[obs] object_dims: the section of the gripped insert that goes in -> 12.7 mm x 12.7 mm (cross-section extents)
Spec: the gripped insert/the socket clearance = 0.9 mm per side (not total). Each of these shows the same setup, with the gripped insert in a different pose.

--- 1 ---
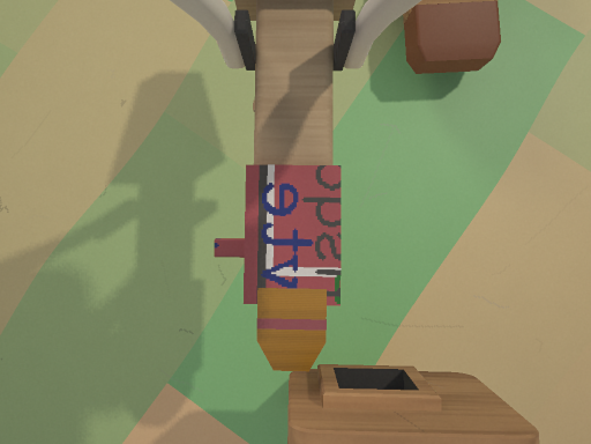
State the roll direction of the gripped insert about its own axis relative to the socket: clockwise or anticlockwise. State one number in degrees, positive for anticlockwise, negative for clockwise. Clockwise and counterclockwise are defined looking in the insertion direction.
0
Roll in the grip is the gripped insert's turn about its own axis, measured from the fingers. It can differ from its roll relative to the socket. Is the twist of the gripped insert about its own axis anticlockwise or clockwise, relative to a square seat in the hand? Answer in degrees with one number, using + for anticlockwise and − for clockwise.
0
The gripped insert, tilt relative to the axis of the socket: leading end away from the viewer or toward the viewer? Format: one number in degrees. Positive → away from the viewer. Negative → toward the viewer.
0
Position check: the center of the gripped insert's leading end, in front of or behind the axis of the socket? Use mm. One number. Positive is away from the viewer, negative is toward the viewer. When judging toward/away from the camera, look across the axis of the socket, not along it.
-2
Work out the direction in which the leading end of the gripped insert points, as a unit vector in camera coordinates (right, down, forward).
[-0.01, 0.99, -0.11]

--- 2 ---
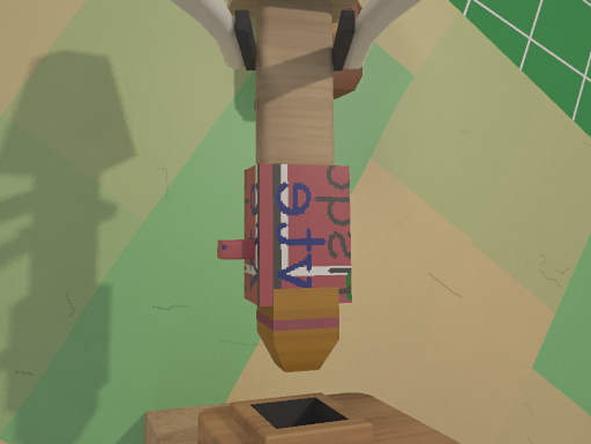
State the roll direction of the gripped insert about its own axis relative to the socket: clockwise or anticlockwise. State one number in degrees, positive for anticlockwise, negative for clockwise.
-5
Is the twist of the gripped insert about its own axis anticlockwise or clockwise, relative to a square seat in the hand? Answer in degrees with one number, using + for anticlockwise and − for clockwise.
18
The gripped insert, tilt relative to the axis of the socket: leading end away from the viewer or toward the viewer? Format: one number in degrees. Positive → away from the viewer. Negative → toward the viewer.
0
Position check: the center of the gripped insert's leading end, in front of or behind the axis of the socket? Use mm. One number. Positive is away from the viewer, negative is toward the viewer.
0
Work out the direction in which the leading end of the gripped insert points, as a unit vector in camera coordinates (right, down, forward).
[0.00, 0.99, -0.11]

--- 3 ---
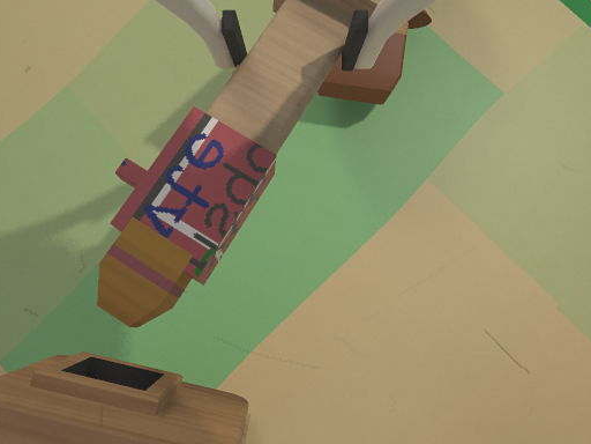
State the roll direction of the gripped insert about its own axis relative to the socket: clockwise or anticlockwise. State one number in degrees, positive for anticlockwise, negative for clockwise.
0
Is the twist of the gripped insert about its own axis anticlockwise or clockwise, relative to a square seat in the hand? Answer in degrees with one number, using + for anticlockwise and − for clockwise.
4
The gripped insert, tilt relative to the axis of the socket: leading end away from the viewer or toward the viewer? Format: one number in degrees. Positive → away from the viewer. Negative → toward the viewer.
-3
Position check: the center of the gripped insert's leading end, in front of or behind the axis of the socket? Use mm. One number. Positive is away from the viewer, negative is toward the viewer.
-2
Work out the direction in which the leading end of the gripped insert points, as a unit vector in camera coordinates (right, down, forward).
[-0.52, 0.81, -0.27]

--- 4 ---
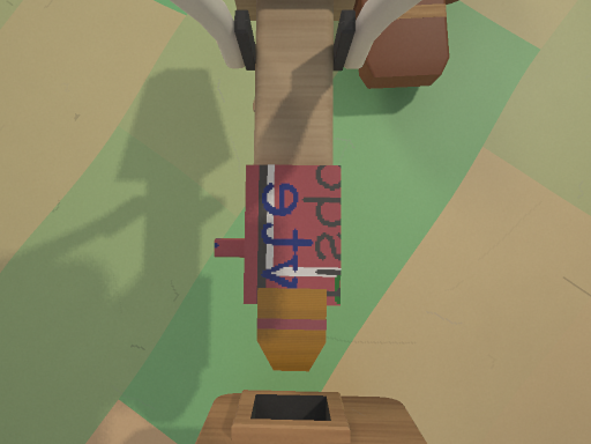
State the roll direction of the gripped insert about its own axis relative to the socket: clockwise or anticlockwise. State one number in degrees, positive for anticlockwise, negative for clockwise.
0
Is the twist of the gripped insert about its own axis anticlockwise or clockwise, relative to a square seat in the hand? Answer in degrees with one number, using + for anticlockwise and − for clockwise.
0
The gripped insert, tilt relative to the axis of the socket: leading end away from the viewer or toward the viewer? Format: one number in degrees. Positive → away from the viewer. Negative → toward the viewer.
0
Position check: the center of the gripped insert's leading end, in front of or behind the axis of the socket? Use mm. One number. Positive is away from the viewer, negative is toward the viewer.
0
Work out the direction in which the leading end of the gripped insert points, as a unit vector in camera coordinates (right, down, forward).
[-0.01, 0.99, -0.11]

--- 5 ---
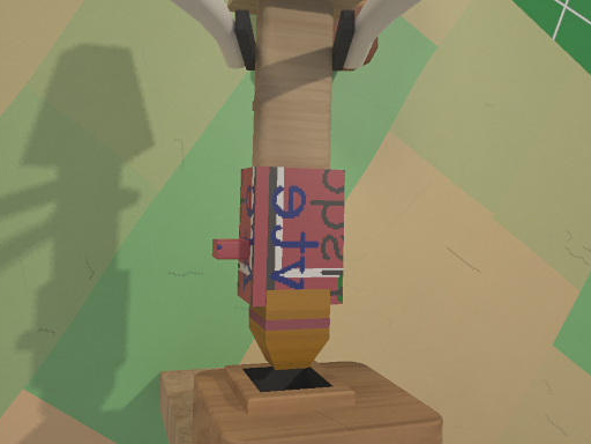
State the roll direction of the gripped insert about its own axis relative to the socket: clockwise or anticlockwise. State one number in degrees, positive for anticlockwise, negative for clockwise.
0
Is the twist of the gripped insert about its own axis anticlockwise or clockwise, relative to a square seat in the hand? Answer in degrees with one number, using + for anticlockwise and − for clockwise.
19
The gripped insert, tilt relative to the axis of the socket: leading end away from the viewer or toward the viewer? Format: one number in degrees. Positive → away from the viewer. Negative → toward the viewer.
0
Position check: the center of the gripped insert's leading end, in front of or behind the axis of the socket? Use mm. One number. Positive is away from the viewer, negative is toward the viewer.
0
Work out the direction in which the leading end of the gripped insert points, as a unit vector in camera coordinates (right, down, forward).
[-0.03, 1.00, -0.06]

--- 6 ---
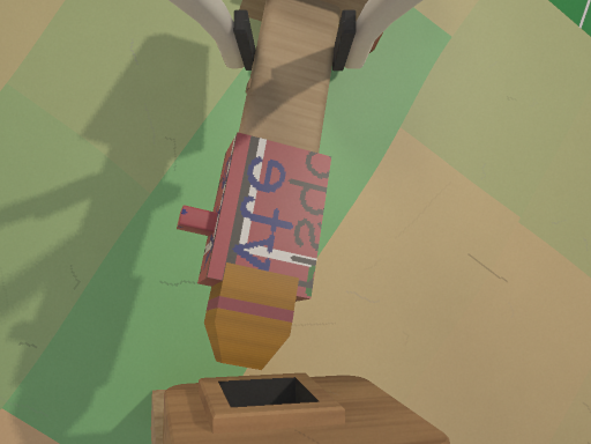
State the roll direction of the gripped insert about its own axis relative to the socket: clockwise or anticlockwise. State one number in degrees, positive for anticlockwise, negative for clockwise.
0
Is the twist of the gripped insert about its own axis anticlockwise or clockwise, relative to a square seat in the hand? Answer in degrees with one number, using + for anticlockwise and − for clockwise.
17
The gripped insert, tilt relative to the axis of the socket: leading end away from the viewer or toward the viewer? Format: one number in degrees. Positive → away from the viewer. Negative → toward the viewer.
-13
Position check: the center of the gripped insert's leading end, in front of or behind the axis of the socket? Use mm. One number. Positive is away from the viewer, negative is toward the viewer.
-1
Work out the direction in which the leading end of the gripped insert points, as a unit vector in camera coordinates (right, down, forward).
[-0.17, 0.93, -0.33]

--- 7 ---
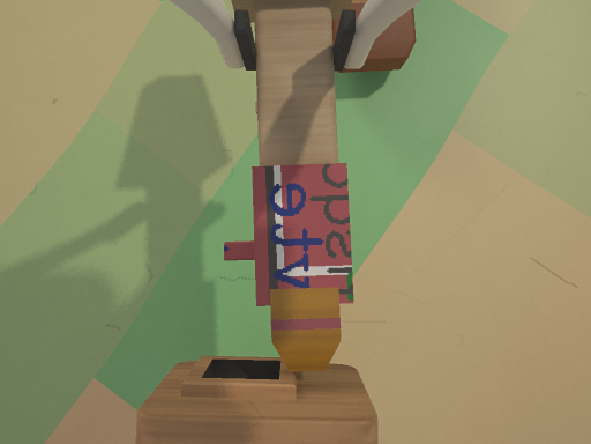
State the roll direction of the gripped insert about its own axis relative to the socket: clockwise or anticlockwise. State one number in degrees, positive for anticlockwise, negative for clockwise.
0
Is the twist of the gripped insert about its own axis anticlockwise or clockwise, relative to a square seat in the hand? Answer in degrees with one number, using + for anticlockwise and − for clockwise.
0
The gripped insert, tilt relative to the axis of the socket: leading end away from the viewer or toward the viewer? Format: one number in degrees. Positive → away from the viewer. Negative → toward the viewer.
0
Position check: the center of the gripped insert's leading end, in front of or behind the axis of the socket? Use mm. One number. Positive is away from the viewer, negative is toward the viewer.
-3
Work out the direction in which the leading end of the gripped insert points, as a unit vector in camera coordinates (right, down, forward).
[0.04, 0.99, -0.11]

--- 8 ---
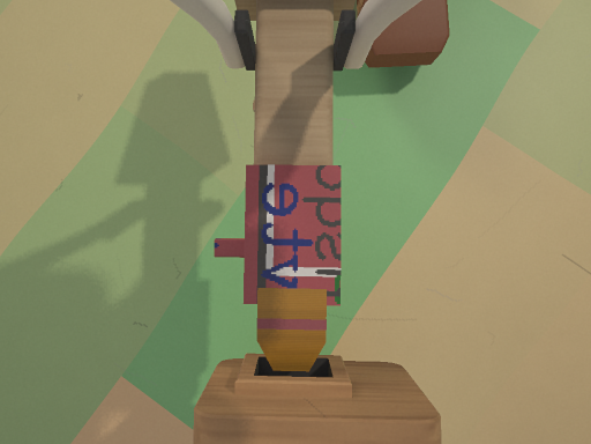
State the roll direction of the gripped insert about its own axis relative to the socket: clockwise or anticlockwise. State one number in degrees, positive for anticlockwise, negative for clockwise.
0
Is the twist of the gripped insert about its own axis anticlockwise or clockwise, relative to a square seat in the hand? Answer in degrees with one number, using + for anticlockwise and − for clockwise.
0
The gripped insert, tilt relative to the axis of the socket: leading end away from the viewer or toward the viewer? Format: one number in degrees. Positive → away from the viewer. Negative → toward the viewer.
0
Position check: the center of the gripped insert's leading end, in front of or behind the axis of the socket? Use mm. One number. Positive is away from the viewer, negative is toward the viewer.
-1
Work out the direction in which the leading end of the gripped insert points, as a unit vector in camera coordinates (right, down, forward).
[-0.01, 0.99, -0.11]
